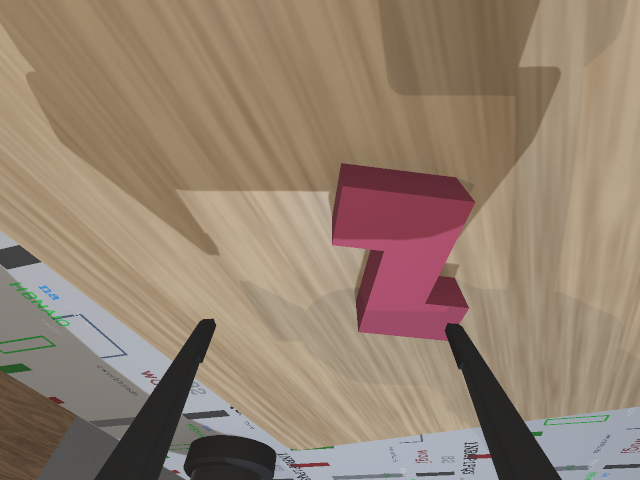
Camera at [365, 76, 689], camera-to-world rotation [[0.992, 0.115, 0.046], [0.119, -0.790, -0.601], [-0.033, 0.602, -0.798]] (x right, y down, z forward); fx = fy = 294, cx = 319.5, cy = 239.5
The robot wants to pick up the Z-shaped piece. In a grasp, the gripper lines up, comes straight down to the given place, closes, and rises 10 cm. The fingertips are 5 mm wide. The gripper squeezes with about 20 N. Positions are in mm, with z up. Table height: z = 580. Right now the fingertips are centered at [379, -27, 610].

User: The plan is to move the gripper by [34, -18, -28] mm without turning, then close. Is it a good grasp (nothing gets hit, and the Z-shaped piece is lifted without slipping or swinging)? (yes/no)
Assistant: no

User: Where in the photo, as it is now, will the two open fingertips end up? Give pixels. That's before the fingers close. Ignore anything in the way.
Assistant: [296, 306] and [478, 309]

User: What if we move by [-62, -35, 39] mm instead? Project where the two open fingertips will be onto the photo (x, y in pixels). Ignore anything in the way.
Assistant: [31, 443] and [282, 452]

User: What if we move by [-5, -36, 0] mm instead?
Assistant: [212, 365] and [409, 370]

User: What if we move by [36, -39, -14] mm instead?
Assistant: [296, 351] and [476, 355]

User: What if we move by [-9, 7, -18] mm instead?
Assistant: [207, 278] and [420, 281]
